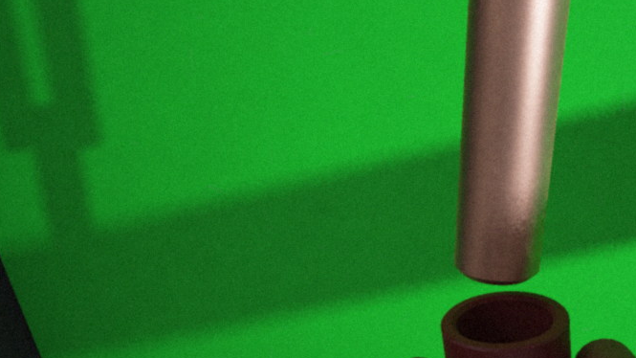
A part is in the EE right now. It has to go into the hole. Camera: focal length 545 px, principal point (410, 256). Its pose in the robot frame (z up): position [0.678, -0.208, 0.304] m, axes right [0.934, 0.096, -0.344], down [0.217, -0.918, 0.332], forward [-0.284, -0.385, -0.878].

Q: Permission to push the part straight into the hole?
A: No. Swing the part's tail end 9.3° left, pivoting on its tip. Shift the part 0.7 mm right and 5.9 mm closer to the camera. Then push it straight in.

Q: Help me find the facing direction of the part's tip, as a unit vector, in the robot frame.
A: [0.08, -1.00, 0.01]

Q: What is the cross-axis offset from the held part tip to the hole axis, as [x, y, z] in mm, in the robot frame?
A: [2.0, 0.3, 5.6]

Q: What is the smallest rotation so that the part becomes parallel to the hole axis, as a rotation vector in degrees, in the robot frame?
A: [3, 0, 9]
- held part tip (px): (495, 271)
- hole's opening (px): (503, 317)
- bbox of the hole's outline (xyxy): [455, 296, 552, 341]
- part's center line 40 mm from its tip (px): (513, 54)
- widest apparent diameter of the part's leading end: 70 px
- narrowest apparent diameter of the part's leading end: 25 px
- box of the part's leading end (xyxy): [461, 259, 530, 285]
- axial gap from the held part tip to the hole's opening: 7.0 mm
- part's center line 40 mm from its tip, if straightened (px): (475, 57)
